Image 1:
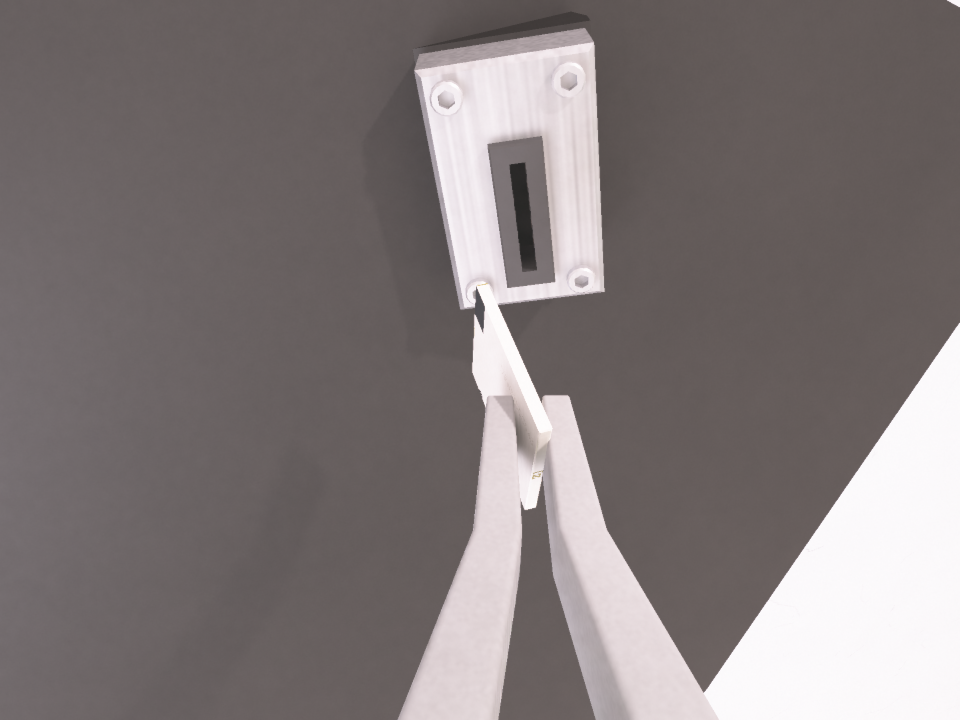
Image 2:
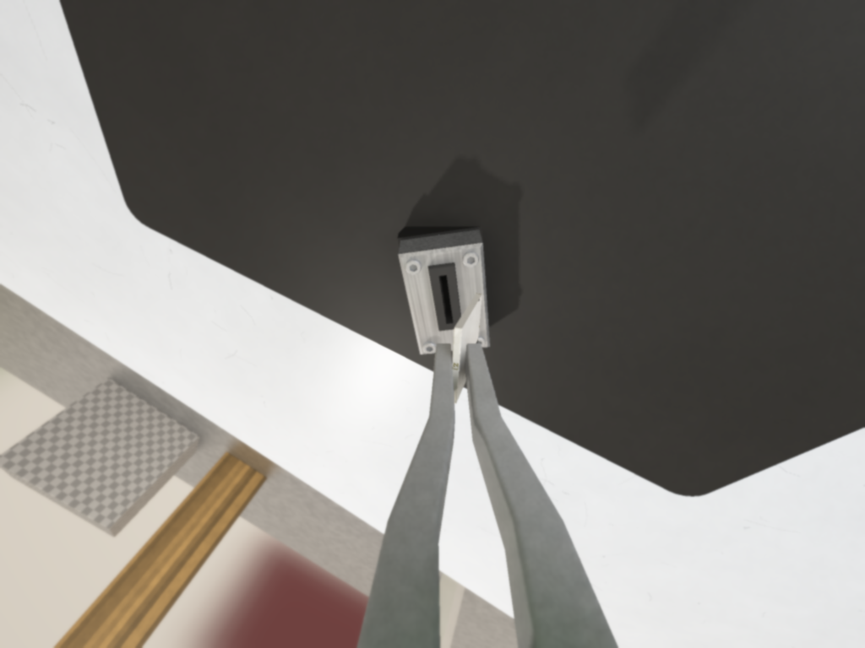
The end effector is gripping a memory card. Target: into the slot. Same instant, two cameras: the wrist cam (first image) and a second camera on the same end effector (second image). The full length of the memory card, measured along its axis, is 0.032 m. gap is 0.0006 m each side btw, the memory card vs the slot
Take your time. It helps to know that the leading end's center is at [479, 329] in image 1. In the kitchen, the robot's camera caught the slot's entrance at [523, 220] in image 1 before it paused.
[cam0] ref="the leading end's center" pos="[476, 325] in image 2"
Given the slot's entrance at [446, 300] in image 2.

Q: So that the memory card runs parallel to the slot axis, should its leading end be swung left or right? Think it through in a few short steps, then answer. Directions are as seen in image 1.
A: Leading end at [479, 329]
30 mm back along its center line: [533, 462]
If it were straight, that would be at [478, 440]
The difference has a component of 52.8 px right
At about 6.41 px/mm, that's 52.8 / 6.41 = 8.2 mm
Its tail end leans asin(8.2 / 30) = 16° that way, so its leading end points left
Answer: Right
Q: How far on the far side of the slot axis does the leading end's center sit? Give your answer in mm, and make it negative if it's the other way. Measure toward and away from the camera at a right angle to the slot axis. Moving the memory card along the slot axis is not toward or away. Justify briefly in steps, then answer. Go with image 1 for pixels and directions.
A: Image 1: leading end at [479, 329], slot at [523, 220]
Image 2: leading end at [476, 325], slot at [446, 300]
Let g be the gap along the axis, d the offset away from image 1's camera, and s the offset to the right in image 1
s ≈ -10.2 mm
In image 1 it looks 18.8 mm out along the axis: 0.42 g + 0.9 d + 0.07 s = 18.8
In image 2 it looks 9.4 mm out along the axis: 0.54 g - 0.84 d = 9.4
Solving: g = 29.6 mm, d = 7.9 mm
Answer: +7.9
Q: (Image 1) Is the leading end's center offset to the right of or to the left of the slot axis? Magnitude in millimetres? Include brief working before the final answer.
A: Leading end at [479, 329], slot at [523, 220]
Gap along the axis ≈ 29.5 mm
Pushed straight in, it lands at [479, 255]
Its miss has a component of 46.5 px left
Scale that way ≈ 4.56 px/mm
Offset = 46.5 / 4.56 = 10.2 mm
Answer: Left, 10.2 mm
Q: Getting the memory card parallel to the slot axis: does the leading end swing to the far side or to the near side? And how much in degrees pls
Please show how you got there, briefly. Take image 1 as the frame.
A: If it were straight, the memory card would be seen about 34° from end-on
It's seen about 50° from end-on
Its tail end leans 50 - 34 = 16° to the far side, so its leading end points to the near side
Answer: Far side, 16 degrees
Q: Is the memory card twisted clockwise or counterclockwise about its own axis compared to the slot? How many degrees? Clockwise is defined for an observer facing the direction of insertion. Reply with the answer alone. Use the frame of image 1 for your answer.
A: Clockwise, 8 degrees
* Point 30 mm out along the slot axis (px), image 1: [532, 291]
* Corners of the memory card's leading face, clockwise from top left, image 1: [475, 284], [487, 282], [482, 369], [472, 371]
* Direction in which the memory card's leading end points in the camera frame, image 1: [-0.29, -0.74, 0.61]
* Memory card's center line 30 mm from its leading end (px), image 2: [456, 364]
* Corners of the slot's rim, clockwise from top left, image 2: [438, 275], [446, 274], [453, 323], [446, 324]
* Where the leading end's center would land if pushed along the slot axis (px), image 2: [469, 283]
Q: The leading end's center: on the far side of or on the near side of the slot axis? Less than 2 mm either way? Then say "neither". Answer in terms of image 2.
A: Near side
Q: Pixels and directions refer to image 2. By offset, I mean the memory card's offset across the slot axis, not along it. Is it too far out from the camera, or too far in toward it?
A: Too far in toward the camera, 7.3 mm.
